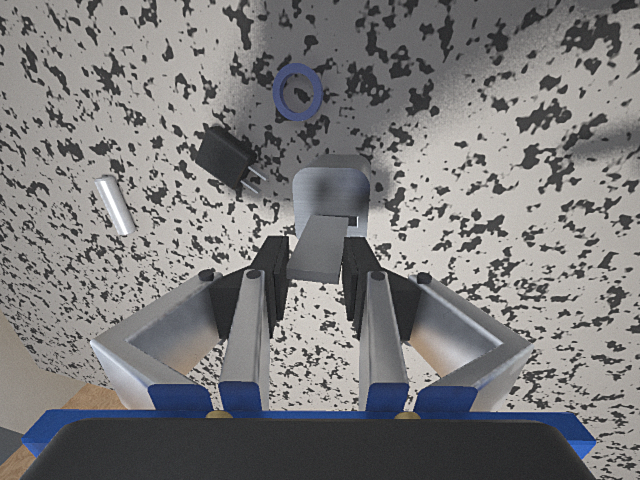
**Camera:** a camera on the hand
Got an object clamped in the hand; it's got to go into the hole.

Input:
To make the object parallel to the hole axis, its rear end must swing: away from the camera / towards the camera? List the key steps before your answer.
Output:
Tip at x=329, y=220
50 mm back along its center line: x=313, y=271
If it were straight, that would be at x=310, y=266
The difference has a component of 4.0 px away from the camera
At about 1.93 px/mm, that's 4.0 / 1.93 = 2.1 mm
Its rear end leans asin(2.1 / 50) = 2° that way, so its tip points towards the camera
Final answer: Towards
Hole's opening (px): x=337, y=221
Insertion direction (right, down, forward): [0.19, -0.45, 0.87]
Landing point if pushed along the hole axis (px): x=329, y=219
